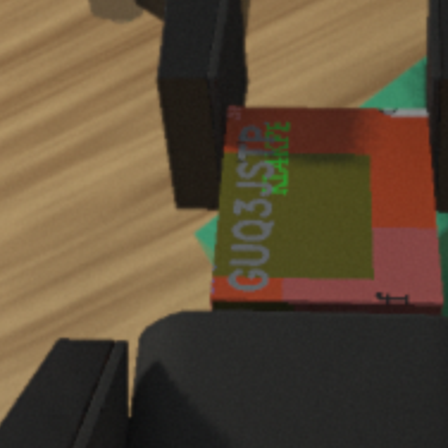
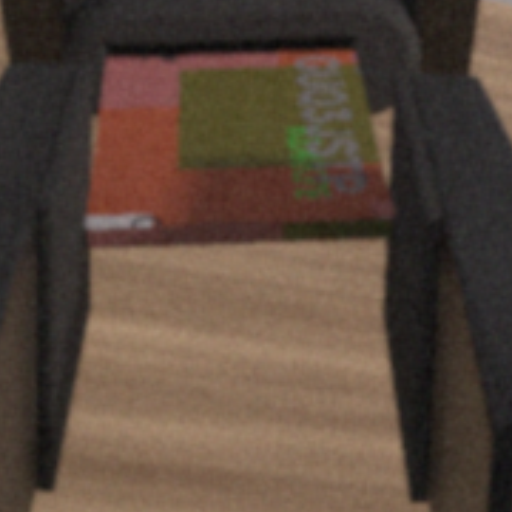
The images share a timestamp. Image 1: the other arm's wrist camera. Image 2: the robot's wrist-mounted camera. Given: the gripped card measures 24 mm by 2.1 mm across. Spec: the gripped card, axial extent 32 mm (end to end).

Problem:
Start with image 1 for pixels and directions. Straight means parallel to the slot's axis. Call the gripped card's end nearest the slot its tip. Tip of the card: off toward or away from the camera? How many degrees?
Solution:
Toward, 8°
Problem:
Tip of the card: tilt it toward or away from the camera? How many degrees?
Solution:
Away, 8°
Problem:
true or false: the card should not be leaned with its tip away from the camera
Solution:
false
